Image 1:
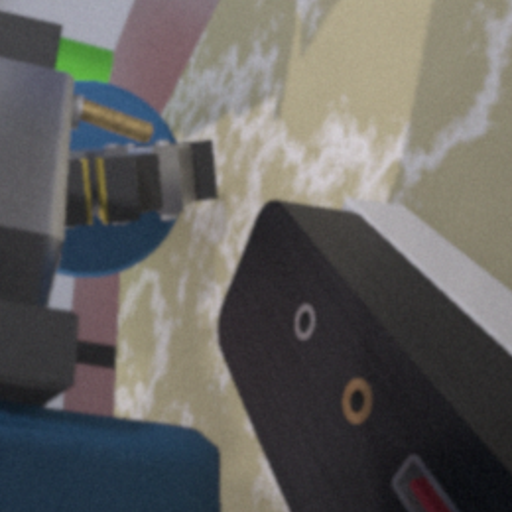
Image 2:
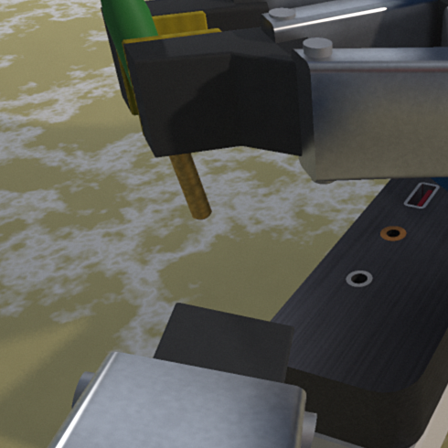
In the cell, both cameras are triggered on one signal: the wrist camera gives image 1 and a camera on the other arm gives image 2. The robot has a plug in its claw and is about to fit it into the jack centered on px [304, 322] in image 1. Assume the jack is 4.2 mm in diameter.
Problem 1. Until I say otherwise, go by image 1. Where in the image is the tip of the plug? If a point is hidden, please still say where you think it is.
(150, 134)
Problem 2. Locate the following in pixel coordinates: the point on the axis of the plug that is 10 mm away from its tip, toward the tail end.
(101, 116)
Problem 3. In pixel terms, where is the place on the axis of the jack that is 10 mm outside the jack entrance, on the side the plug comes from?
(253, 318)
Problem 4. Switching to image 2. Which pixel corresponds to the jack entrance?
(359, 278)
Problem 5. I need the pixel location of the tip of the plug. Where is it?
(203, 216)
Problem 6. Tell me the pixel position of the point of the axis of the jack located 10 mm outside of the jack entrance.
(356, 246)
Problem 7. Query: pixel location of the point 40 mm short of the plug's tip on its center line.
(127, 16)
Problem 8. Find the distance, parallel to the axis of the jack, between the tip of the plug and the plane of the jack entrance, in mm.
30.1 mm
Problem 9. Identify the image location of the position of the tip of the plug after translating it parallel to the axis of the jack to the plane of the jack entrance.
(229, 325)
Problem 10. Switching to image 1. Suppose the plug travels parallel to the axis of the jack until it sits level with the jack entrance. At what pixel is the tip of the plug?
(290, 164)
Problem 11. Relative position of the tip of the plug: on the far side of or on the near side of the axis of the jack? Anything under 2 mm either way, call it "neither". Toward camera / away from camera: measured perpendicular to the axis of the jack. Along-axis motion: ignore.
Far side
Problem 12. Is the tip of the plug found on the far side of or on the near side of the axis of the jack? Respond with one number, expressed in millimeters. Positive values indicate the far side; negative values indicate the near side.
15.7
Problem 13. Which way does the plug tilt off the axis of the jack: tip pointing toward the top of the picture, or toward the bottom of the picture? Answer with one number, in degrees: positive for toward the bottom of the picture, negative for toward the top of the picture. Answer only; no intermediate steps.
6
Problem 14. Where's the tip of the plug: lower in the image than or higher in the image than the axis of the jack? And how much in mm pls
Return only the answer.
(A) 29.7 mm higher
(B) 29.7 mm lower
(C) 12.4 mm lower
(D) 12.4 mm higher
A
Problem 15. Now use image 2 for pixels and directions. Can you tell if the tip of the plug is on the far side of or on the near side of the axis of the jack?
Near side
